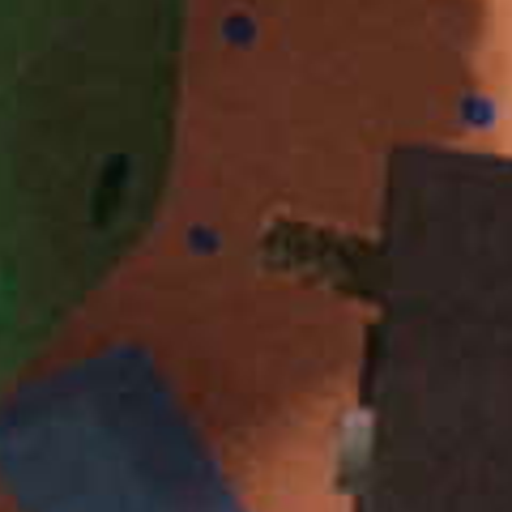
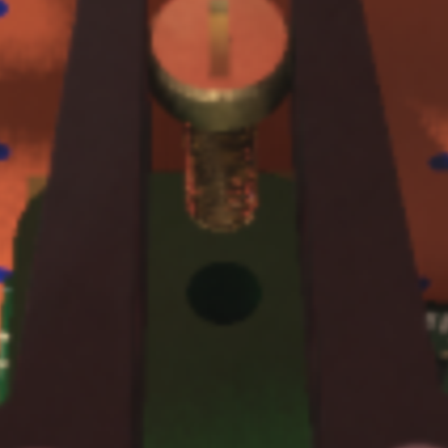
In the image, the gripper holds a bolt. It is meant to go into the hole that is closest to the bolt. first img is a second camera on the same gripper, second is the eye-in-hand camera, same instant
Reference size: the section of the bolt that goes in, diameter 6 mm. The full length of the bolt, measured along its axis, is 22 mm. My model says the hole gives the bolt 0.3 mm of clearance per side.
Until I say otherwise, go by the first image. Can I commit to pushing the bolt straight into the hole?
Yes. It's lined up and straight, so push it straight in.
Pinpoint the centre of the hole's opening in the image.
(110, 190)
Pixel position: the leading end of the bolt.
(268, 238)
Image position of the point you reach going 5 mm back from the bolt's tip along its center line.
(327, 255)
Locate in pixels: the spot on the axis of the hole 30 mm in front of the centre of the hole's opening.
(461, 294)
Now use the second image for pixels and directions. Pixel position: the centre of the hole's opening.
(224, 292)
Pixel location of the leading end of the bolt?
(222, 204)
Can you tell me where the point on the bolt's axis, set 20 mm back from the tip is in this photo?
(219, 55)
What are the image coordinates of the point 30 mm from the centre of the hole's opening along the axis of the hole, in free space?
(220, 84)
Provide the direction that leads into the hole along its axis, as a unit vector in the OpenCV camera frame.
[0.02, 0.64, 0.77]
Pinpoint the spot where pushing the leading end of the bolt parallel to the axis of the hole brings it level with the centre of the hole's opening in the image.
(224, 294)
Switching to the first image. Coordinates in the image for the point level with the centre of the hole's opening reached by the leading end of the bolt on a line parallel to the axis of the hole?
(109, 191)
